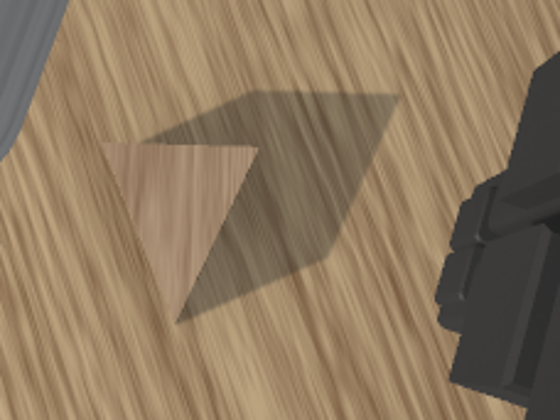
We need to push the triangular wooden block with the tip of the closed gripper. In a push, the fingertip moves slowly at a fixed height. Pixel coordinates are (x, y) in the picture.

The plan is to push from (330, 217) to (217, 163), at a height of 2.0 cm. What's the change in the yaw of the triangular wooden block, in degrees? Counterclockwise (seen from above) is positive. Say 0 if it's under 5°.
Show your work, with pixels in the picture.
In the picture, it goes mostly left.
The center of mass is at (178, 208).
The push's line passes above the center of mass.
Pushing left, above the center of mass, turns it counterclockwise.
Answer: 35
